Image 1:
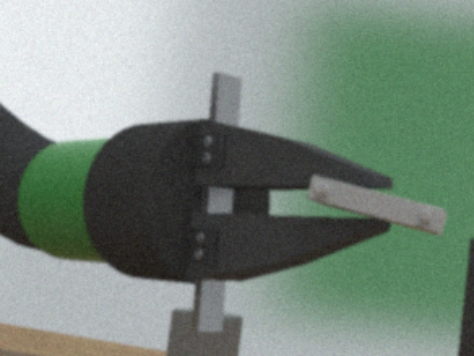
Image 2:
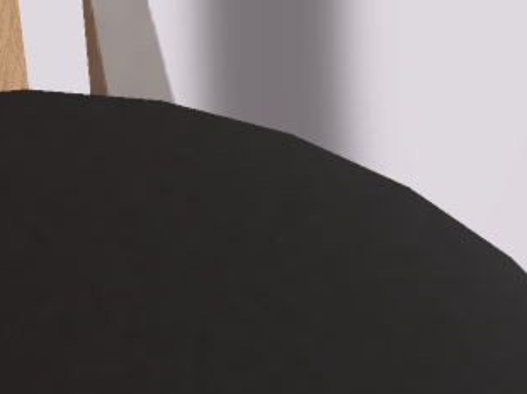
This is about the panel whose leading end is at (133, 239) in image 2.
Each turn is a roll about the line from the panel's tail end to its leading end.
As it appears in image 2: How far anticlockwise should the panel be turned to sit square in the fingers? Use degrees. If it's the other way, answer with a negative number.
-11
